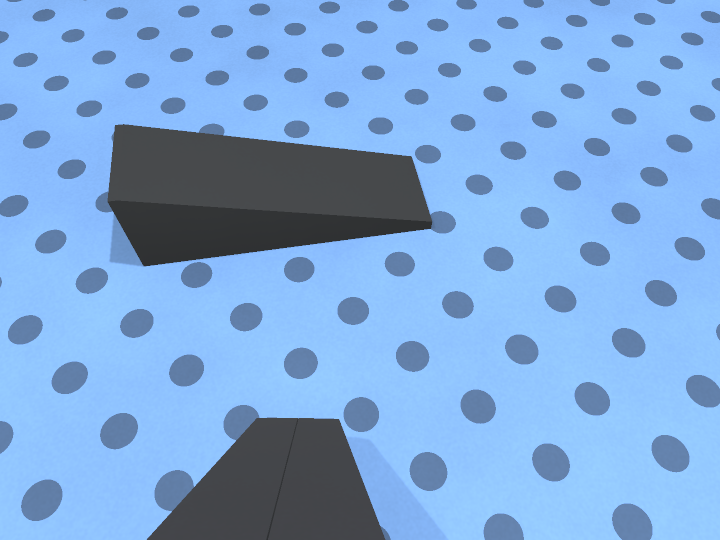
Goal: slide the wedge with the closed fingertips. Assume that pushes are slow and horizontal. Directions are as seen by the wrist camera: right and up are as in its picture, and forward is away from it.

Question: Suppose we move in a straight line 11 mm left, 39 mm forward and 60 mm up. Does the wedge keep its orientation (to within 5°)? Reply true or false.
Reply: false
